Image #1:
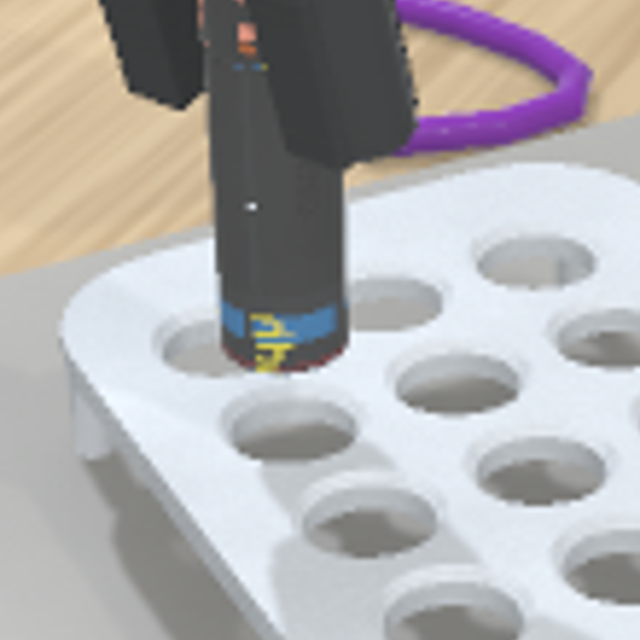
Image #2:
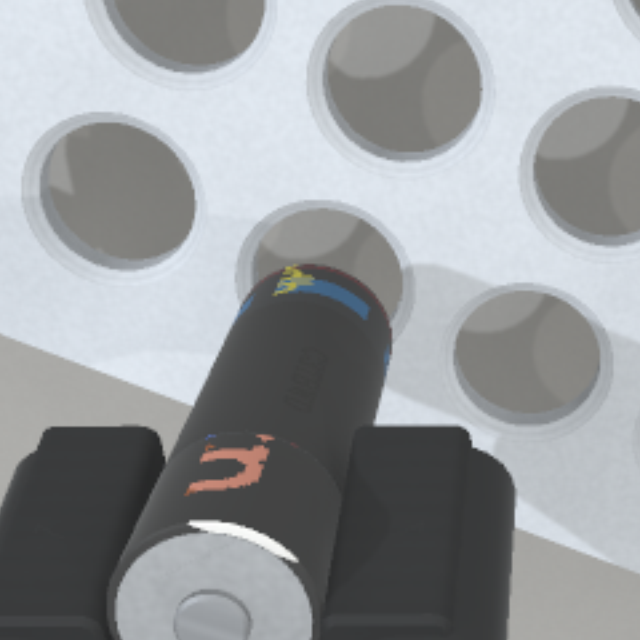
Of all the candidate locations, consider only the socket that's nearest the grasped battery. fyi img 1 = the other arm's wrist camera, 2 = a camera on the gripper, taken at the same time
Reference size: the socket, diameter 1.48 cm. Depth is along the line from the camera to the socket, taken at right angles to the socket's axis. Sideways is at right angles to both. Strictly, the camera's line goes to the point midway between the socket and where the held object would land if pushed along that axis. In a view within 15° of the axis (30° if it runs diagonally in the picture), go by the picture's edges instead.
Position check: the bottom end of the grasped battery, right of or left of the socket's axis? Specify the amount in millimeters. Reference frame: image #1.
0.2 mm left
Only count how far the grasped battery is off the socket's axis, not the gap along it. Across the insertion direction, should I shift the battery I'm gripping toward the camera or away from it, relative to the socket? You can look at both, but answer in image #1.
I should shift it away from the camera.
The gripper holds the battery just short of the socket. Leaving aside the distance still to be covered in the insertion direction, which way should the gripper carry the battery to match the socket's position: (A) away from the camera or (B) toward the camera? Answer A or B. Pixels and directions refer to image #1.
A
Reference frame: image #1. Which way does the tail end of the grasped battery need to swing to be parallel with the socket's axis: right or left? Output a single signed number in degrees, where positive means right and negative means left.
-1
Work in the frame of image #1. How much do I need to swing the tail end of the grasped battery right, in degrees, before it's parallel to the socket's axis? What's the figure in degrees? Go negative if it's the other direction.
-1
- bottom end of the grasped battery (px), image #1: [285, 343]
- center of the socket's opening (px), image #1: [292, 421]
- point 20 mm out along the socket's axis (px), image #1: [281, 265]
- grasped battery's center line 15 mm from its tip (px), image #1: [279, 221]
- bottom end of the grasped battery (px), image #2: [315, 336]
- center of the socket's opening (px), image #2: [325, 285]
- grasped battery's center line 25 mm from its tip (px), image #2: [272, 454]
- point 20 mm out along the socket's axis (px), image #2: [291, 368]
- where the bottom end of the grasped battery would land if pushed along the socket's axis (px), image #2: [331, 293]
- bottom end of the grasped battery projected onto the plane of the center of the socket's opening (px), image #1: [291, 426]
